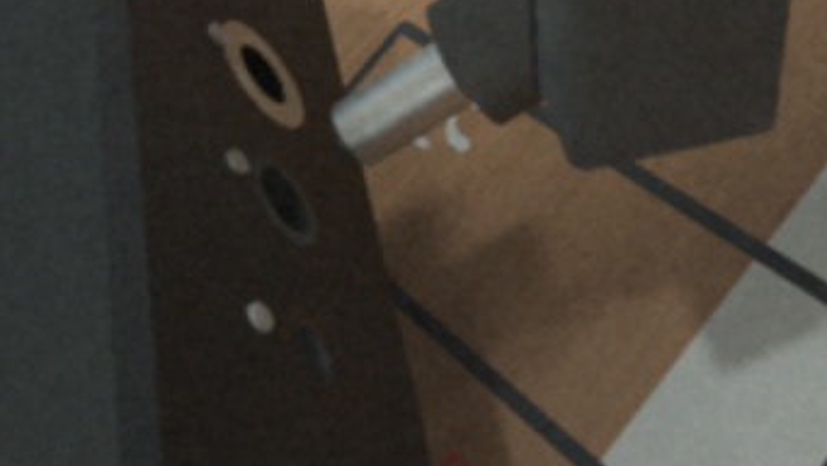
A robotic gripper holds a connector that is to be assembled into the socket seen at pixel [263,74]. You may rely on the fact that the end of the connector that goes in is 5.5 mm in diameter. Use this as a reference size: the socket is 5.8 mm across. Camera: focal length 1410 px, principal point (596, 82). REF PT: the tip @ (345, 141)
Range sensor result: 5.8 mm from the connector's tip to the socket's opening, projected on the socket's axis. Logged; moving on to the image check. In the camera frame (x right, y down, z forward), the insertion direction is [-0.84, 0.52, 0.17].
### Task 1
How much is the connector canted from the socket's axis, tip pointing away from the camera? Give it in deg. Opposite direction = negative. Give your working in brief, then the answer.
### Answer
Tip at (345, 141)
10 mm back along its center line: (455, 72)
If it were straight, that would be at (454, 71)
The difference has a component of 0.5 px further from the camera
At about 3.34 px/mm, that's 0.5 / 3.34 = 0.1 mm
Its back end leans asin(0.1 / 10) = 1° that way, so its tip points nearer to the camera
Final answer: -1
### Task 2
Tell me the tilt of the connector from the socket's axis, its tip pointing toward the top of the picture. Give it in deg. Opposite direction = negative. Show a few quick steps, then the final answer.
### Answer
Tip at (345, 141)
10 mm back along its center line: (455, 72)
If it were straight, that would be at (454, 71)
The difference has a component of 1.3 px toward the bottom of the picture
At about 13.48 px/mm, that's 1.3 / 13.48 = 0.1 mm
Its back end leans asin(0.1 / 10) = 1° that way, so its tip points toward the top of the picture
Final answer: 1
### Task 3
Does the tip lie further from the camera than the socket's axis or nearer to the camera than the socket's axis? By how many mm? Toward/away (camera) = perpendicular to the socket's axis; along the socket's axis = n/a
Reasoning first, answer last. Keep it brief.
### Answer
Tip at (345, 141), socket at (263, 74)
Gap along the axis ≈ 5.8 mm
Pushed straight in, it lands at (284, 180)
Its miss has a component of 41.5 px nearer to the camera
Scale that way ≈ 4.71 px/mm
Offset = 41.5 / 4.71 = 8.8 mm
Final answer: 8.8 mm nearer
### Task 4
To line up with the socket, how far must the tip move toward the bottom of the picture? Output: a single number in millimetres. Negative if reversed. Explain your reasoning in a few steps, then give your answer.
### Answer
Tip at (345, 141), socket at (263, 74)
Gap along the axis ≈ 5.8 mm
Pushed straight in, it lands at (284, 180)
Its miss has a component of 100.3 px toward the bottom of the picture
Scale that way ≈ 12.74 px/mm
Offset = 100.3 / 12.74 = 7.9 mm
Final answer: -7.9
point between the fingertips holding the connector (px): (608, 16)
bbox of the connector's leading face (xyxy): [330, 119, 360, 163]
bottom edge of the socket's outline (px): (283, 103)
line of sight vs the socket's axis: 69°
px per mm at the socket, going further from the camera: 4.4
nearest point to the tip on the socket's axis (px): (319, 37)
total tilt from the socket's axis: 1°
